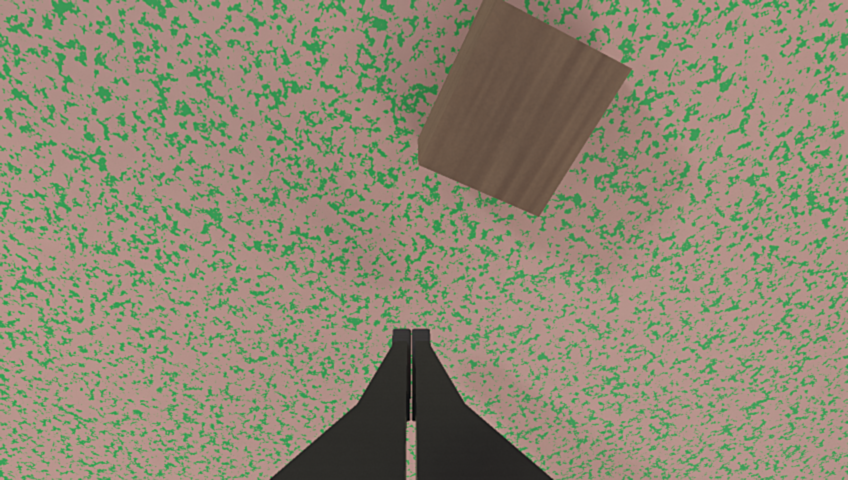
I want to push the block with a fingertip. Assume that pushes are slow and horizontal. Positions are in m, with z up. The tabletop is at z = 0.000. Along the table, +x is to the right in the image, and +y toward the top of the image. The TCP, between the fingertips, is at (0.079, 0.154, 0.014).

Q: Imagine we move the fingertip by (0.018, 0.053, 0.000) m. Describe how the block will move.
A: It slides along with almost no turn.

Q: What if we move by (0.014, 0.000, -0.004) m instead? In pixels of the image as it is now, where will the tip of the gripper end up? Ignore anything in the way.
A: (462, 332)
